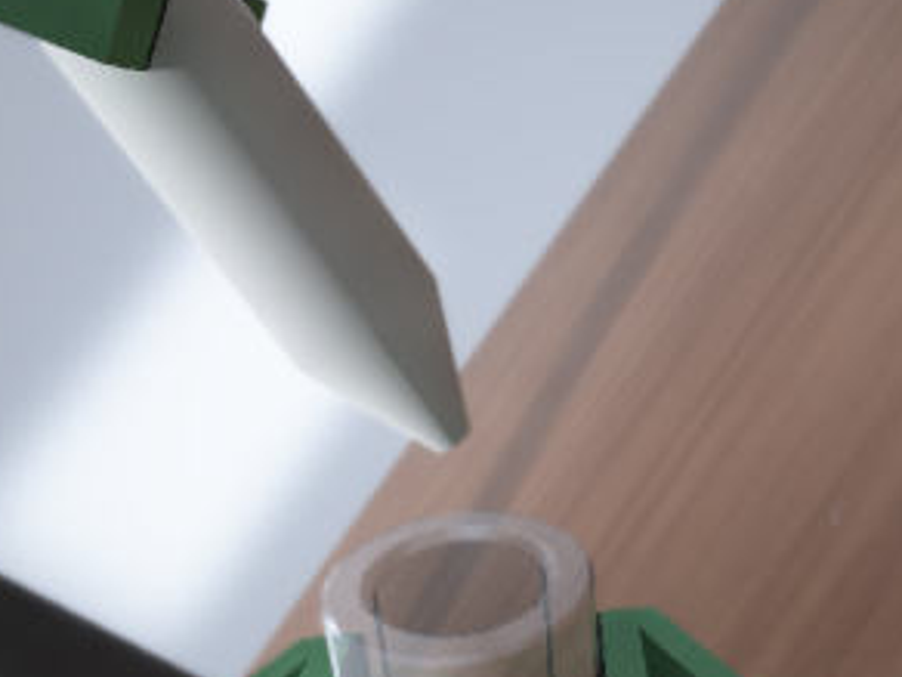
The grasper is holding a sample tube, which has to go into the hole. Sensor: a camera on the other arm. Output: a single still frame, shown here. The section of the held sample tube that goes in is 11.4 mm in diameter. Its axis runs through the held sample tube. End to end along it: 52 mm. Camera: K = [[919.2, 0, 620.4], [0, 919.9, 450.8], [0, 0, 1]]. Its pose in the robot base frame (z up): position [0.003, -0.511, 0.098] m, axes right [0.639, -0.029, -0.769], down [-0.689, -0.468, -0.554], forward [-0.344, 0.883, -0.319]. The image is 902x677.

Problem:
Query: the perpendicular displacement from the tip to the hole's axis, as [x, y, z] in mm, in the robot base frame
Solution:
[0.1, -4.2, 0.1]
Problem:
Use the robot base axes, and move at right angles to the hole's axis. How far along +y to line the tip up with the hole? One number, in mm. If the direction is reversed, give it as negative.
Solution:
-4
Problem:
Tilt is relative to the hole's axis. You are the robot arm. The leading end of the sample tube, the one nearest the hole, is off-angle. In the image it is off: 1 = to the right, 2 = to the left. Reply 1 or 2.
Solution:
1
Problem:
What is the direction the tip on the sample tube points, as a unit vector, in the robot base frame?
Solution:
[-0.31, -0.10, -0.94]
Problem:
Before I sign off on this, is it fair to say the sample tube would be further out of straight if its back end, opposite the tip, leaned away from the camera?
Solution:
Yes
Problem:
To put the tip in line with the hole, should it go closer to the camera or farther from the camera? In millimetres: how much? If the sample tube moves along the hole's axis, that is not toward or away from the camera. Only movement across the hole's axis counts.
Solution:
closer, 4 mm
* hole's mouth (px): (459, 575)
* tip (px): (454, 441)
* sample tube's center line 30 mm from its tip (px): (172, 59)
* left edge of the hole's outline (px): (370, 587)
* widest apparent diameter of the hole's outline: 176 px
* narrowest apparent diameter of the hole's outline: 95 px
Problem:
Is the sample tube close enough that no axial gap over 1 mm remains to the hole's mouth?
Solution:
no
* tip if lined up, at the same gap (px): (447, 467)
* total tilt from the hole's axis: 31.0°
